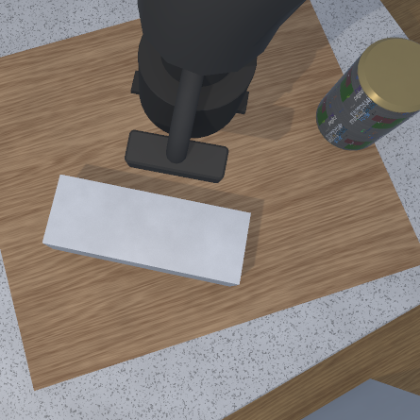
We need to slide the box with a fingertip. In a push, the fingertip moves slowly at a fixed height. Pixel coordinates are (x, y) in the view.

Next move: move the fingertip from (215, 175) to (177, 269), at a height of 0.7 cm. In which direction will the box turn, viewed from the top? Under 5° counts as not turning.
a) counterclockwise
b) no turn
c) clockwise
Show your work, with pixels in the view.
In the view, it goes mostly down.
The center of mass is at (147, 231).
The push's line passes right of the center of mass.
Pushing down, right of the center of mass, turns it clockwise.
Answer: c
